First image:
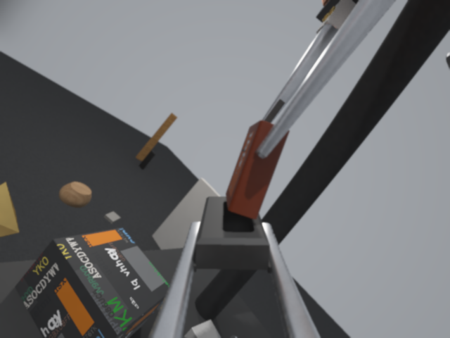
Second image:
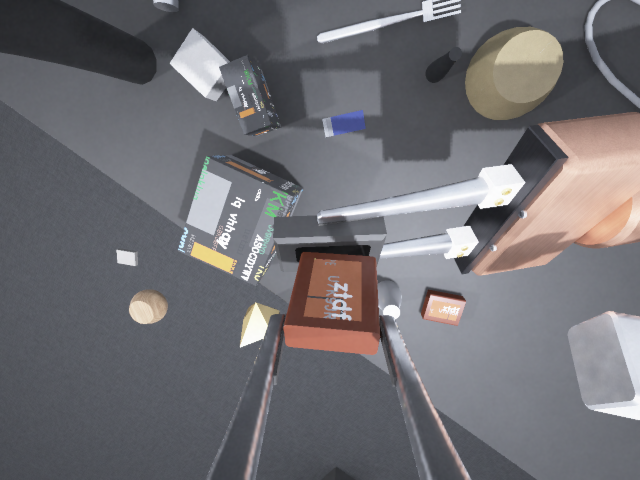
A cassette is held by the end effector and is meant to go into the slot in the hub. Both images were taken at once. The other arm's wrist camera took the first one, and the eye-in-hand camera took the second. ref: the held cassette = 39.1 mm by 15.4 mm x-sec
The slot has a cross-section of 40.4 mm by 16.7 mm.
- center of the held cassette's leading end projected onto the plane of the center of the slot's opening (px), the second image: (337, 253)
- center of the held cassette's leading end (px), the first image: (238, 204)
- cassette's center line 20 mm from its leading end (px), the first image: (250, 172)
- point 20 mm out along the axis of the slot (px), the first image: (237, 182)
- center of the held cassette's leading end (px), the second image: (337, 264)
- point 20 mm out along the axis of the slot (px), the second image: (335, 287)
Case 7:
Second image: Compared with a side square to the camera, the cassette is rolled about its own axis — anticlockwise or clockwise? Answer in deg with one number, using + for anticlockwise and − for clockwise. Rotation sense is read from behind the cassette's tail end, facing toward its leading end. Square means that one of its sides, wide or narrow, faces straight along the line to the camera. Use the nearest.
2
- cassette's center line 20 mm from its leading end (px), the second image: (335, 292)
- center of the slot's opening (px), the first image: (236, 214)
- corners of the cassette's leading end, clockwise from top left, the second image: (301, 251), (376, 256), (373, 278), (302, 272)
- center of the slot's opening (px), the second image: (332, 254)
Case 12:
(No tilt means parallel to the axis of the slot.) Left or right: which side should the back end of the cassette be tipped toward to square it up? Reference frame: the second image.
Right
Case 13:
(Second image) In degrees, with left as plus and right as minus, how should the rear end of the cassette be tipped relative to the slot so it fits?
-7°
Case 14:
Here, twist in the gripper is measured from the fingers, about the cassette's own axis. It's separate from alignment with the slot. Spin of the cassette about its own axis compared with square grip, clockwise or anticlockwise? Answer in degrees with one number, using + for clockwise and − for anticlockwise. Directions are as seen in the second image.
0
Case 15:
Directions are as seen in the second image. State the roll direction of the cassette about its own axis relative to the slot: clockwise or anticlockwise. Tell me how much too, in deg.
anticlockwise, 1 degree
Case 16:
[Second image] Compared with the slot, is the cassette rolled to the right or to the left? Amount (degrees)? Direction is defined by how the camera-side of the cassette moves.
left, 1 degree
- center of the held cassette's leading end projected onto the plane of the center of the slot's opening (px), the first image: (238, 216)
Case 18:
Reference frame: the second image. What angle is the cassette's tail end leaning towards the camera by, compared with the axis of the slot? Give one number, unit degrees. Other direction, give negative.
19
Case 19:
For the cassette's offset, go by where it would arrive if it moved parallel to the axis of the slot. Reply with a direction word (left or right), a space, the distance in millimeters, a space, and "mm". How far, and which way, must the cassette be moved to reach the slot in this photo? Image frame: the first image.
left 1.0 mm
